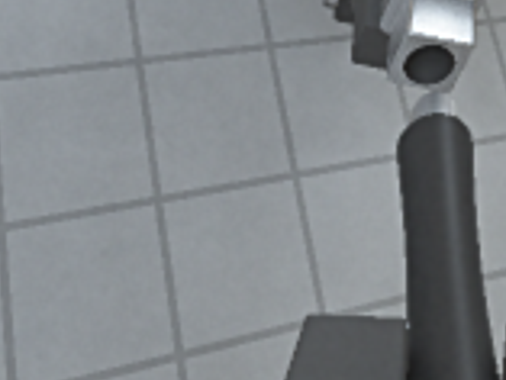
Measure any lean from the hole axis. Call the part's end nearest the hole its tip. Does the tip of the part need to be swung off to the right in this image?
Yes.

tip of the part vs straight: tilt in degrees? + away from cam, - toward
+18°

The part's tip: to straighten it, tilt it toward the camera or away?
Toward, by 18°.

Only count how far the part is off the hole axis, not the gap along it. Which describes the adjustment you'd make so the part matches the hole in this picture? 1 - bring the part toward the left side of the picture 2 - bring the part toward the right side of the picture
1

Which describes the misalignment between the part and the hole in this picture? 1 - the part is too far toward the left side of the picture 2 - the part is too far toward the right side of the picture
2

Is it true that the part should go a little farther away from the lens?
No

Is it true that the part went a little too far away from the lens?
Yes

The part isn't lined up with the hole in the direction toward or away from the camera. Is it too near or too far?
Too far
